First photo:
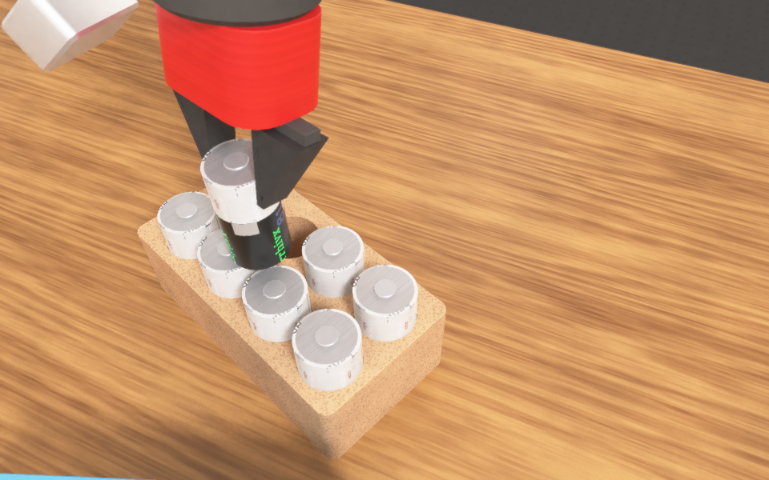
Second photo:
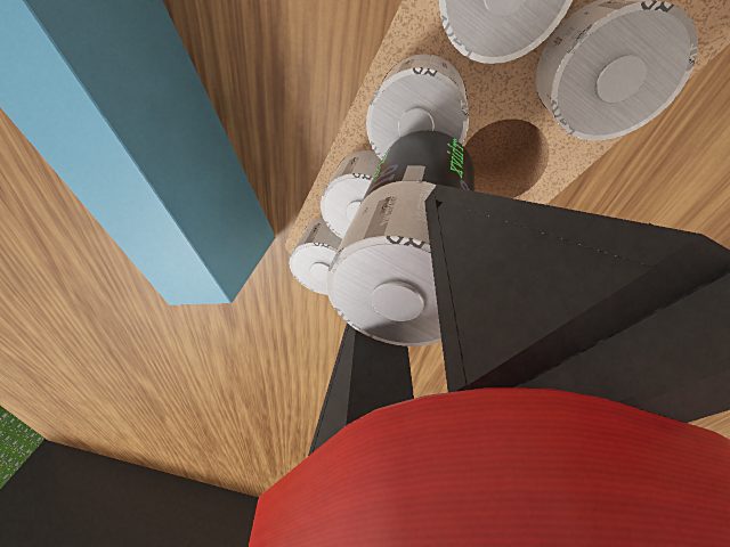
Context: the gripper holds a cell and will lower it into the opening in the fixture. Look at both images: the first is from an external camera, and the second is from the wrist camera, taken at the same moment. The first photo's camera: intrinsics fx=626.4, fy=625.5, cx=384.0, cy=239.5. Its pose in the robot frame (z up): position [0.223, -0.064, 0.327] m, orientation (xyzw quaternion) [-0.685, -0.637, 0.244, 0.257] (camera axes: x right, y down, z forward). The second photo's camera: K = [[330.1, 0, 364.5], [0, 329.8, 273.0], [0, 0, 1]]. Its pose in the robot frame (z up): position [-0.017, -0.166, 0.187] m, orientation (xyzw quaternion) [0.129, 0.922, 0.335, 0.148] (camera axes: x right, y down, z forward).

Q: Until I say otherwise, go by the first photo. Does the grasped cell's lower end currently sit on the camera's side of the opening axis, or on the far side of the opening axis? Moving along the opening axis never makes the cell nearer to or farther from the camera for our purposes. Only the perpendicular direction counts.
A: Camera's side
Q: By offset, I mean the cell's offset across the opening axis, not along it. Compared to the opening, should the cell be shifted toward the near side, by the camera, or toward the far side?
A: Toward the far side, 24 mm.
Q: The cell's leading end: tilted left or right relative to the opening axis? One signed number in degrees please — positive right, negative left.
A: 2
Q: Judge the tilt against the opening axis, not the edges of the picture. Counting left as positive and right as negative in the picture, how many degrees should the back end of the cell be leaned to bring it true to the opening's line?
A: -2°
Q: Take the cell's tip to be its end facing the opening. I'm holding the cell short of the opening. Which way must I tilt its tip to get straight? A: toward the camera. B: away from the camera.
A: A
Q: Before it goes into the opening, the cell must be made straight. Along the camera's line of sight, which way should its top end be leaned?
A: Away from the camera
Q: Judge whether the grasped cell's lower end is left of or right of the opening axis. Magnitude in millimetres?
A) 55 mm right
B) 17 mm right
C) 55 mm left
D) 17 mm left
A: D
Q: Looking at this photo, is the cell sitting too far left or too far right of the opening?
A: It's sitting too far left.
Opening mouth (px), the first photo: (290, 236)
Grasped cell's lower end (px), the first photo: (260, 245)
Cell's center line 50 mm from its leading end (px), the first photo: (241, 179)
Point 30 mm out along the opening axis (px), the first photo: (284, 200)
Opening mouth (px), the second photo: (502, 163)
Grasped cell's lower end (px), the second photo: (425, 178)
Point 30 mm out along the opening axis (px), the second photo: (512, 200)
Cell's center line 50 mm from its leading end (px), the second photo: (404, 267)
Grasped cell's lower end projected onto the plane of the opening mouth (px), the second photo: (428, 152)
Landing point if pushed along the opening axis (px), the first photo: (267, 273)
